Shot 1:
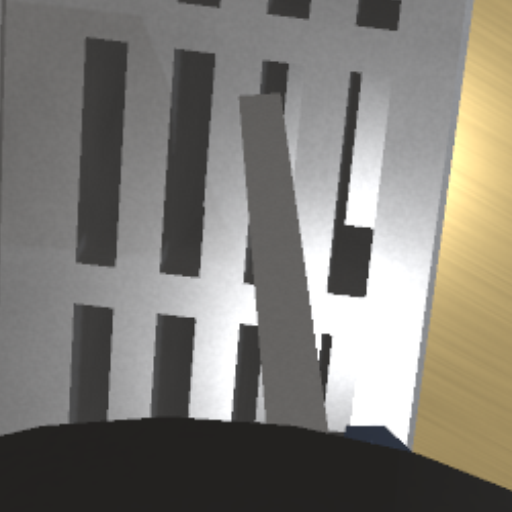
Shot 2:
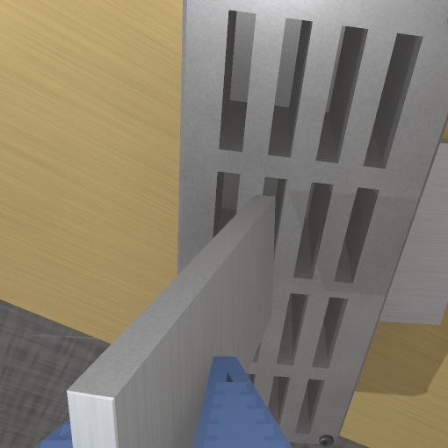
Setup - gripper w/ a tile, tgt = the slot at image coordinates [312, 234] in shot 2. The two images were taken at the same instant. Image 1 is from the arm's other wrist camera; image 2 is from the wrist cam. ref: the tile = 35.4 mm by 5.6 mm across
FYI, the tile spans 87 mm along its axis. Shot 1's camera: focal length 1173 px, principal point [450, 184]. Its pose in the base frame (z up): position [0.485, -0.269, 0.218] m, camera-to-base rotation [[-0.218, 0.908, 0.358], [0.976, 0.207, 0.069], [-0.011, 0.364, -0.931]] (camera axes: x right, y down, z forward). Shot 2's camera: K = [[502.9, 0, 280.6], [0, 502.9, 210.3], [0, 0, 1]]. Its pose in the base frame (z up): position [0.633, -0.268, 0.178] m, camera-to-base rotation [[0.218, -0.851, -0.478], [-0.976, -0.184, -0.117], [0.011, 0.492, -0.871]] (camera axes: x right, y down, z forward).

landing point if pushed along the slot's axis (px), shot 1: [279, 176]

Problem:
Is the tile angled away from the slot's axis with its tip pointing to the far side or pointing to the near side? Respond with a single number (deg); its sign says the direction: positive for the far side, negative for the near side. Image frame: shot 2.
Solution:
18.4

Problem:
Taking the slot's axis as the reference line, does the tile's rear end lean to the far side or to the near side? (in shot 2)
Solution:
near side

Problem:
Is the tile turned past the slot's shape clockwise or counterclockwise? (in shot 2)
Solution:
counterclockwise

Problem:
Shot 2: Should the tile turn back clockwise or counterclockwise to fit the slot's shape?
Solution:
clockwise
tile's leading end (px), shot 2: [264, 256]
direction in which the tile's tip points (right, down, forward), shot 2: [0.19, -0.28, 0.94]
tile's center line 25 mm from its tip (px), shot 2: [240, 295]
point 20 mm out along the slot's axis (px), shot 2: [315, 279]
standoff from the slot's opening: 12.5 mm
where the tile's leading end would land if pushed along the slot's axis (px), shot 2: [265, 229]
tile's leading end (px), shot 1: [267, 200]

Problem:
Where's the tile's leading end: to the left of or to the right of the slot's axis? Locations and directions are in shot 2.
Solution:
left

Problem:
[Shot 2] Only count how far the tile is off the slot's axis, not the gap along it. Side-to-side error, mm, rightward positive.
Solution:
-14.1 mm
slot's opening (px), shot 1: [187, 166]
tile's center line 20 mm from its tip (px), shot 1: [276, 288]
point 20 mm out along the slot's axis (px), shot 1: [155, 205]
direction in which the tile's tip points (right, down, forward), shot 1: [-0.19, -0.56, 0.81]

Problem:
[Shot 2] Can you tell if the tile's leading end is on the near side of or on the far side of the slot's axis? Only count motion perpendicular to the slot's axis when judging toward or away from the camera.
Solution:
near side

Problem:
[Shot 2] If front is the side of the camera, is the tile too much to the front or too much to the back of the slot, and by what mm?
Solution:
Too much to the front, 2.0 mm.

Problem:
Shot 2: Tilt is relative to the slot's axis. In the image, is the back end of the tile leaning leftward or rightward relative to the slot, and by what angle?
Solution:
Leftward, 10.3°
